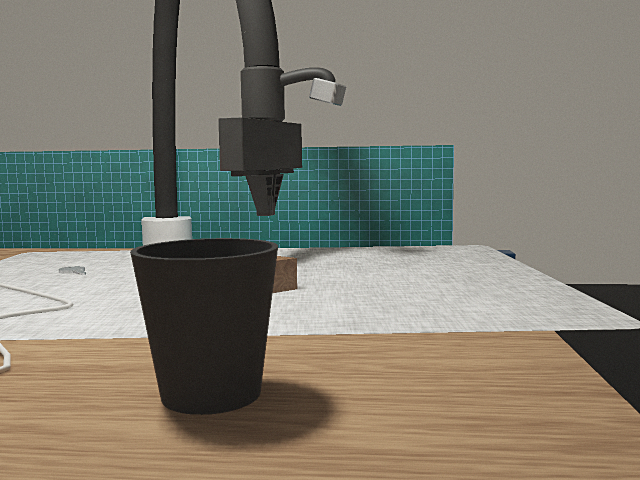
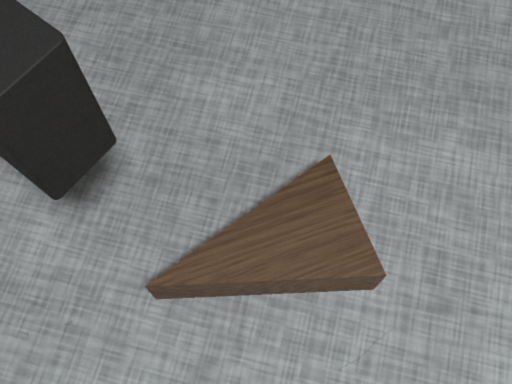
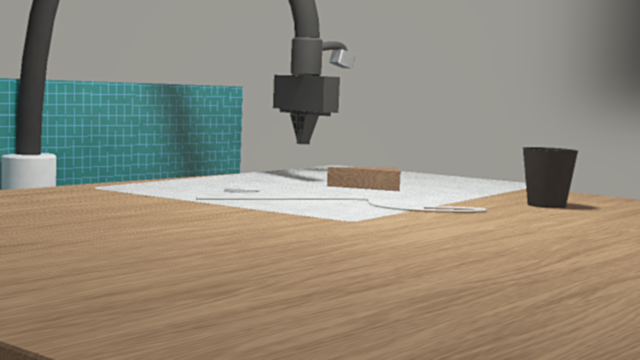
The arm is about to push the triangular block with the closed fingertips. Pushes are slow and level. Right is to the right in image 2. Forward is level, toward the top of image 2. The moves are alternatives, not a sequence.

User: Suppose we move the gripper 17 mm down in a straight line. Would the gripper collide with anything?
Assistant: No

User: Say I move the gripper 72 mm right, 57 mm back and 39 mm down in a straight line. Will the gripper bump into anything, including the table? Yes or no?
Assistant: Yes

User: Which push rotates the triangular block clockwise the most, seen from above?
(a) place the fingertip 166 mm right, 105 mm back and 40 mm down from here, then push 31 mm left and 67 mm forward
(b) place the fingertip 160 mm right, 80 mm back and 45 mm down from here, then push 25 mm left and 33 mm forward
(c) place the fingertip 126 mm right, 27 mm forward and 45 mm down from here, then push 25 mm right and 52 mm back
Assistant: (c)

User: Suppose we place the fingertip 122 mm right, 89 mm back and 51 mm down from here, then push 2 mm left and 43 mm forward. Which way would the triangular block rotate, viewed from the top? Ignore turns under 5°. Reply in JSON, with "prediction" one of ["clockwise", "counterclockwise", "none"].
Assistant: {"prediction": "clockwise"}

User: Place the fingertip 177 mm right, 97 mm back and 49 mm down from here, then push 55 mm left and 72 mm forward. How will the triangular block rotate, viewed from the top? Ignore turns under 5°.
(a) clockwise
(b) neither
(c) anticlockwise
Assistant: c

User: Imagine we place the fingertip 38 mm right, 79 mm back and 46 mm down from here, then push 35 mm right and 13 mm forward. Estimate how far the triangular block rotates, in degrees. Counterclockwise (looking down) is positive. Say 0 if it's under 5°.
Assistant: 0
